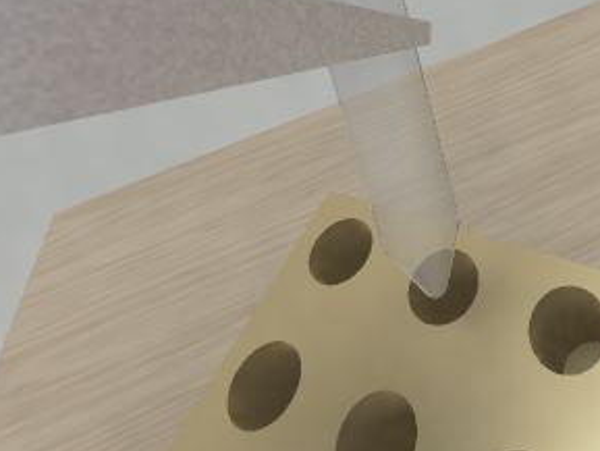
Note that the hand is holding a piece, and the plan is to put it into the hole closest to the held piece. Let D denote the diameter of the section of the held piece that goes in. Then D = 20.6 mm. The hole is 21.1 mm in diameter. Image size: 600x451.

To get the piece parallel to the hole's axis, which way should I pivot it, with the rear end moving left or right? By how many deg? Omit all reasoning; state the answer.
0°
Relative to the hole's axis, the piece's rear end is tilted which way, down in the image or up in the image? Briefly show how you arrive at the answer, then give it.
Tip at (437, 291)
50 mm back along its center line: (390, 118)
If it were straight, that would be at (354, 202)
The difference has a component of 101.1 px up in the image
At about 4.01 px/mm, that's 101.1 / 4.01 = 25.2 mm
Its rear end leans asin(25.2 / 50) = 30° that way, so its tip points down in the image
Final answer: up
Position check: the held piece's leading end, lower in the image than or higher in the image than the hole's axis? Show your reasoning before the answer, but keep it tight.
Tip at (437, 291), hole at (443, 285)
Gap along the axis ≈ 10.3 mm
Pushed straight in, it lands at (449, 304)
Its miss has a component of 19.8 px down in the image
Scale that way ≈ 3.74 px/mm
Offset = 19.8 / 3.74 = 5.3 mm
Final answer: lower
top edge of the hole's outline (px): (446, 249)
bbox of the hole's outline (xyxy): [408, 249, 478, 325]
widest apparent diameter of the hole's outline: 81 px
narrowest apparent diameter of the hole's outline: 66 px
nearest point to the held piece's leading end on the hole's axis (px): (430, 271)
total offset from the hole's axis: 5.8 mm
